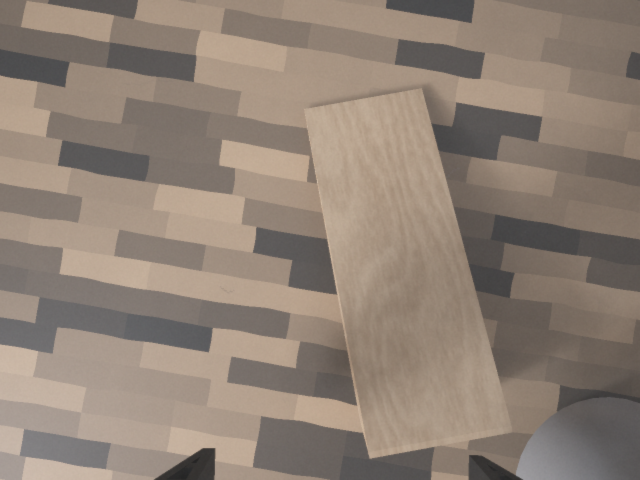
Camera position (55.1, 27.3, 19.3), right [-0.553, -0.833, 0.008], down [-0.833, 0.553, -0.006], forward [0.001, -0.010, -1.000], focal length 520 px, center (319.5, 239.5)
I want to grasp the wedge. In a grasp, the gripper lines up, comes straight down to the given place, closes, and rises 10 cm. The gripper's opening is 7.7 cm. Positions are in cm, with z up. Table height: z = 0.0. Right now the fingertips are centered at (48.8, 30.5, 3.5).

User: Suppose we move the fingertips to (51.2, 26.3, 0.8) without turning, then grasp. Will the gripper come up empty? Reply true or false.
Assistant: false

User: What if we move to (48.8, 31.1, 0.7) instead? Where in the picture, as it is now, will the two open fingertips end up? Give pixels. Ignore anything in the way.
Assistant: (215, 444) and (430, 450)
